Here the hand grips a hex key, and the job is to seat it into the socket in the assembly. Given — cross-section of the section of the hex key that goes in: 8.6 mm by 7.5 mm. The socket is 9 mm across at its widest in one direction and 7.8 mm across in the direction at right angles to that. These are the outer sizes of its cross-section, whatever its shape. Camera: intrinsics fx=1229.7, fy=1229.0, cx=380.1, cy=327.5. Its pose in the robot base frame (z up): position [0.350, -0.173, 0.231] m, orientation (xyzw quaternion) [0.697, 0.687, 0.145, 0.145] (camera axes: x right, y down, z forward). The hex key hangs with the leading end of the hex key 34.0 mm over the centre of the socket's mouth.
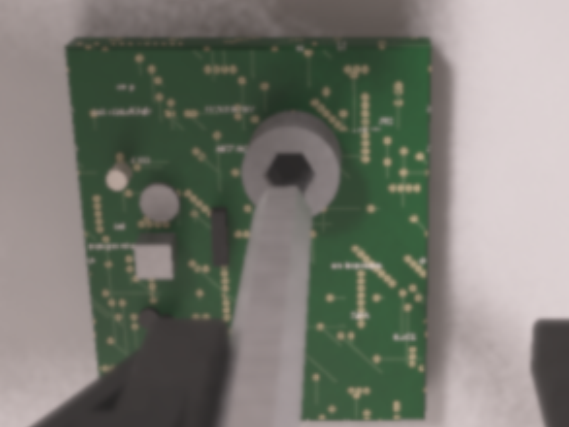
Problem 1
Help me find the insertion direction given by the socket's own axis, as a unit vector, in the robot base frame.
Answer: [0.00, 0.00, -1.00]
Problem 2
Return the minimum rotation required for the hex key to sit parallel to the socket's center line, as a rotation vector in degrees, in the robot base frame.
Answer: [2, 0, 0]
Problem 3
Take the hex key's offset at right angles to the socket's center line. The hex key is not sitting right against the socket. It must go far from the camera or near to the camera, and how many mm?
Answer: Far from the camera, by 4.8 mm.
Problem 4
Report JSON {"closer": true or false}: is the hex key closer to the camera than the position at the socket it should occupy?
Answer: {"closer": true}
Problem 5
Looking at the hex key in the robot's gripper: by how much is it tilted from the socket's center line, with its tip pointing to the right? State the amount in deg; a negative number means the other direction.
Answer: -2
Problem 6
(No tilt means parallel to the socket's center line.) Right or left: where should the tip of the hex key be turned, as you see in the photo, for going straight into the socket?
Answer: right
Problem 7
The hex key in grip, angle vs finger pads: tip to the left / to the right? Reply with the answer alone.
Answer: Left
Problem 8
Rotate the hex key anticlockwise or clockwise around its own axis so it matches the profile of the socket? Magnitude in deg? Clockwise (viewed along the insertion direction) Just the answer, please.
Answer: 0°
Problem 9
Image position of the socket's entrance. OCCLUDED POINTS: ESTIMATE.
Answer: [290, 174]
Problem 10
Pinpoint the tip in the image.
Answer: [283, 209]
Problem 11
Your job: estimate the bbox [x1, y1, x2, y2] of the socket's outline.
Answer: [266, 153, 314, 195]
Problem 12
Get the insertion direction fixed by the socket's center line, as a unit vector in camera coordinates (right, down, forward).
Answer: [0.00, -0.40, 0.92]
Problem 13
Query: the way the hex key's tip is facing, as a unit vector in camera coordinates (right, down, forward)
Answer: [-0.03, -0.40, 0.91]
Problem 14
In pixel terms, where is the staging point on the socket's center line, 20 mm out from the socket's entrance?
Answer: [282, 210]
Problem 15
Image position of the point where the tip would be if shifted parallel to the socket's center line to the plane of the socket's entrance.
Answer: [296, 148]
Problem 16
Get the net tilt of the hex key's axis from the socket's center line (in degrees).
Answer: 2°
